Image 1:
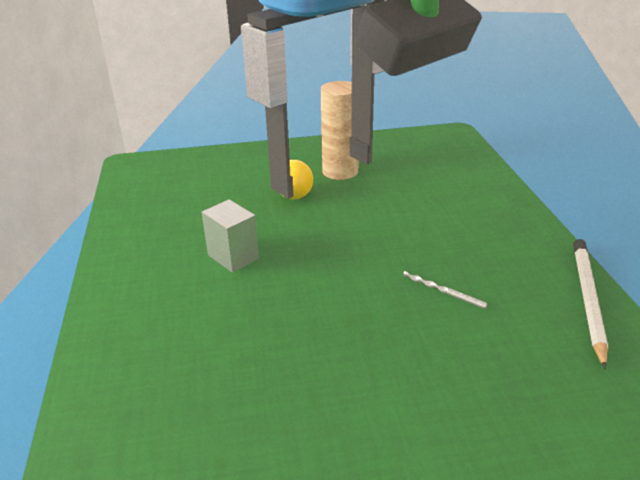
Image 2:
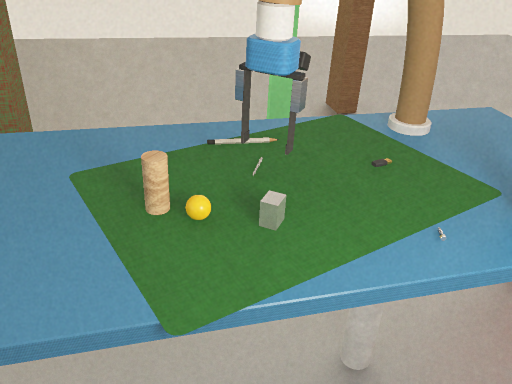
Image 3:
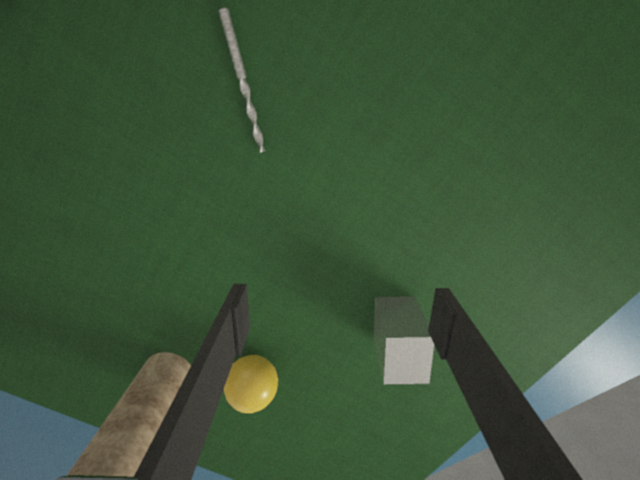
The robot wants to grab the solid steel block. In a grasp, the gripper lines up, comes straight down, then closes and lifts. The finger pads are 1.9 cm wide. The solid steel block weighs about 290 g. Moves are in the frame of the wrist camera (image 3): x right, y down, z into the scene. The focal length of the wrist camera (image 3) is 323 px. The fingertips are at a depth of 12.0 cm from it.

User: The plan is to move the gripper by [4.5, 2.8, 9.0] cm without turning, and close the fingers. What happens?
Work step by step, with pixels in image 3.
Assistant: Open fingertips: [347, 321] and [451, 323]
Their height above the table: 1.1 cm
Way in: clear.
The fingers overlap it by 3.0 cm from their tips.
Width at the pads: 2.6 cm
Once gripped, the pads press on it head-on.
Weight: about 290 g
Center of mass: [400, 337], 0.4 cm horizontally from the middle of where it's gripped
The pads can hold that.
Answer: It's held firmly, and lifts cleanly.

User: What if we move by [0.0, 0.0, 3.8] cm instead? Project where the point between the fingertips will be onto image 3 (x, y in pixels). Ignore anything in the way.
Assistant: [335, 291]

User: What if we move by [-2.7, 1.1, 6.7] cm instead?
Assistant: [285, 302]

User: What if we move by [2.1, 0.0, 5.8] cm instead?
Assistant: [371, 285]

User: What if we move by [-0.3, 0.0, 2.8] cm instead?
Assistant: [328, 295]
